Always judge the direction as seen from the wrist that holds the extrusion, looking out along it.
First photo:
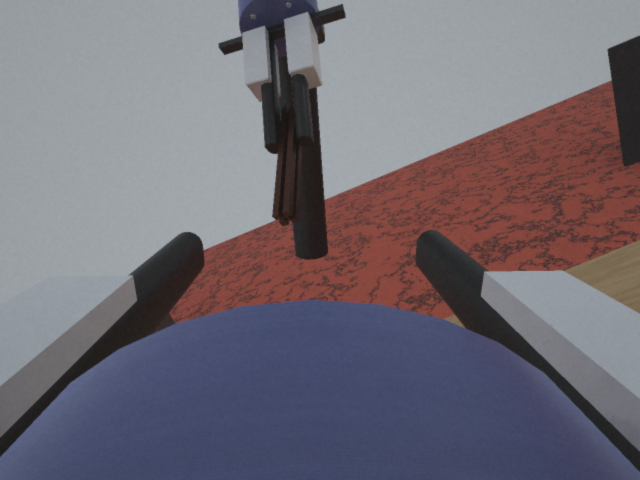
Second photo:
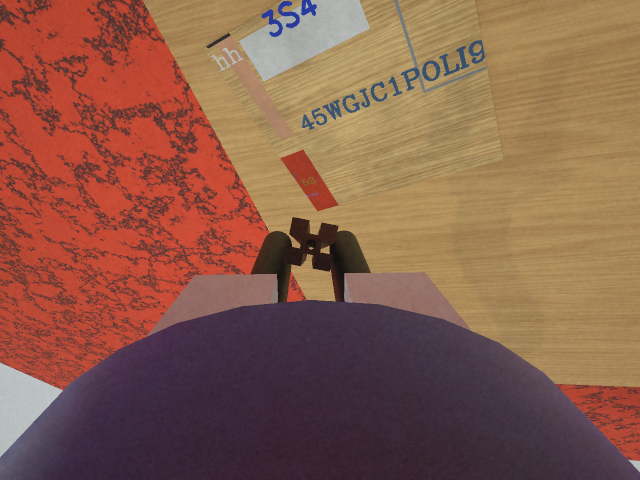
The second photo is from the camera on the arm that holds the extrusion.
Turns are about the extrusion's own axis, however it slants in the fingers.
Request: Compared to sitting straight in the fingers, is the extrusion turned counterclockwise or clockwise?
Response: Clockwise

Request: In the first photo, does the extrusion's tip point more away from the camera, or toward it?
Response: Toward
